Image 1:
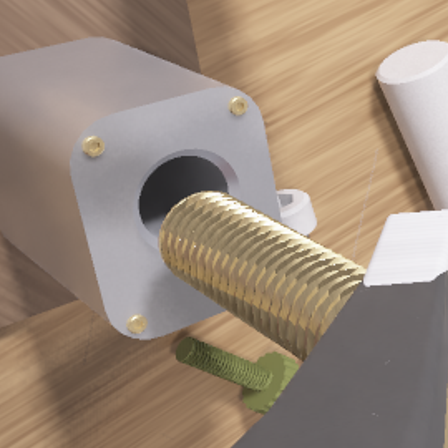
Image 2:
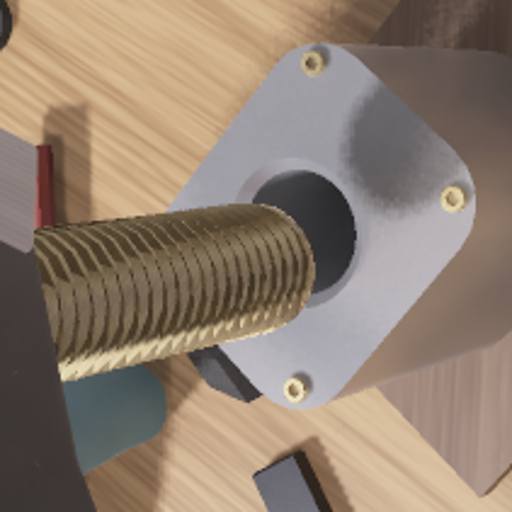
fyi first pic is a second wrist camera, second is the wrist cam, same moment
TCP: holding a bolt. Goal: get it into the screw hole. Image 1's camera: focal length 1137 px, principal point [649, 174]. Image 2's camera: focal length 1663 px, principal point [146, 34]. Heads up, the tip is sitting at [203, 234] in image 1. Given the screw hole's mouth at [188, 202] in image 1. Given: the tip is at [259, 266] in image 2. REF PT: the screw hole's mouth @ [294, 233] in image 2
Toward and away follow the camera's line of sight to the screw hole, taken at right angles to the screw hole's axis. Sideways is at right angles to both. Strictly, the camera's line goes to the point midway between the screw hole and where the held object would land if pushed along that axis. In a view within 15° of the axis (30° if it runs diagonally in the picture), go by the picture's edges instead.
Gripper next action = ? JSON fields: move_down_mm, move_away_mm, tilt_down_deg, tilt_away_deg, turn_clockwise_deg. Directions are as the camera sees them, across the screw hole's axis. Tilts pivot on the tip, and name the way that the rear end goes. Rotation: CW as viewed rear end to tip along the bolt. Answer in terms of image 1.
{"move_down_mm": -4.4, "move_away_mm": 3.6, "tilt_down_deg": 0, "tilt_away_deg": 0, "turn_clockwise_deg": 0}

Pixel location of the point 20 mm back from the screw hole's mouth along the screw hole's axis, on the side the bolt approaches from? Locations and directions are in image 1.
[230, 226]

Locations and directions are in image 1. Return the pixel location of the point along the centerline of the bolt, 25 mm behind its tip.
[261, 269]

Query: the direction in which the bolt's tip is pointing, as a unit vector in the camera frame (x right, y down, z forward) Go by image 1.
[-0.71, -0.24, 0.66]

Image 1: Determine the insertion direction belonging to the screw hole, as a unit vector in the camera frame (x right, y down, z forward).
[-0.71, -0.24, 0.66]

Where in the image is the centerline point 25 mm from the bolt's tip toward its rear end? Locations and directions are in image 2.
[170, 282]

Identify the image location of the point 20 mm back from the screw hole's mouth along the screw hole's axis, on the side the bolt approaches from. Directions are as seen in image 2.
[231, 242]

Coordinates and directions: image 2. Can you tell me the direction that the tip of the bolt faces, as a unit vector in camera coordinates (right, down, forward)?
[0.55, 0.03, 0.83]

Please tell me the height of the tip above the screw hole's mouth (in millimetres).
19

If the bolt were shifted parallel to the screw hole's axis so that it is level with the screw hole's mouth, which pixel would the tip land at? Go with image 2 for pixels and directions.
[318, 256]

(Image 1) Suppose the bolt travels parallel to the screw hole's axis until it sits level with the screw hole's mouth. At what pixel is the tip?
[164, 211]
